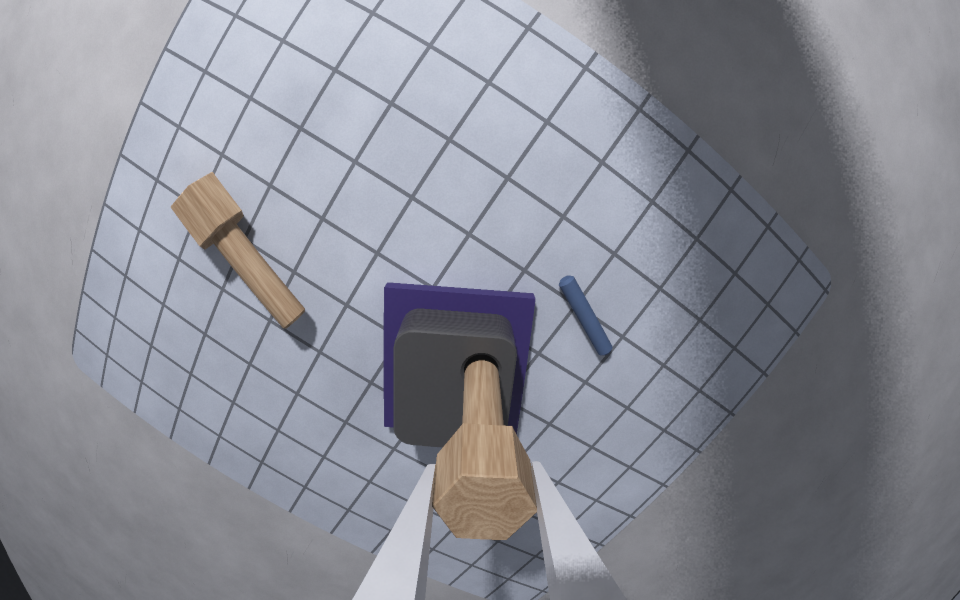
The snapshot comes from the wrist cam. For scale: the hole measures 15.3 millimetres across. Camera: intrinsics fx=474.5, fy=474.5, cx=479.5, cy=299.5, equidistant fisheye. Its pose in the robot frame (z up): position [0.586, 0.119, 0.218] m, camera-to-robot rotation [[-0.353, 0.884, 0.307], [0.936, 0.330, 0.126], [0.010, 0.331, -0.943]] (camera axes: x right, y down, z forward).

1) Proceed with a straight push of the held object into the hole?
Yes. It's lined up and straight, so push it straight in.
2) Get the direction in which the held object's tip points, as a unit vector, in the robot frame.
[0.00, 0.00, -1.00]
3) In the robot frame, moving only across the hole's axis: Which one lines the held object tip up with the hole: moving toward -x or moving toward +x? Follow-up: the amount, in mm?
0 mm
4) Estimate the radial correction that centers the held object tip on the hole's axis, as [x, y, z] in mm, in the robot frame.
[0.0, -0.1, 0.0]
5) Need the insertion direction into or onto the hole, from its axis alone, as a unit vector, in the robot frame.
[0.00, 0.00, -1.00]
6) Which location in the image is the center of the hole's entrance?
(481, 371)
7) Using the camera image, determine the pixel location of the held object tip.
(481, 374)
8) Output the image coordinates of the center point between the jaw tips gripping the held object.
(483, 468)
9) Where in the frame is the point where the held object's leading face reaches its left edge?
(467, 374)
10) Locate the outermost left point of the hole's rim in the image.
(463, 372)
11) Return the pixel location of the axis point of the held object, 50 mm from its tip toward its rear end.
(483, 444)
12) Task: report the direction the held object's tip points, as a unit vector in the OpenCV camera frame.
[-0.01, -0.33, 0.94]
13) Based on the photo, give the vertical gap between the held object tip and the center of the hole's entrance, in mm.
3 mm
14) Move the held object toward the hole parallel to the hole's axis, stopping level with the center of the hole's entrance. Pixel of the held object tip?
(481, 371)
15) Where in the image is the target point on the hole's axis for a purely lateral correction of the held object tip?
(481, 374)
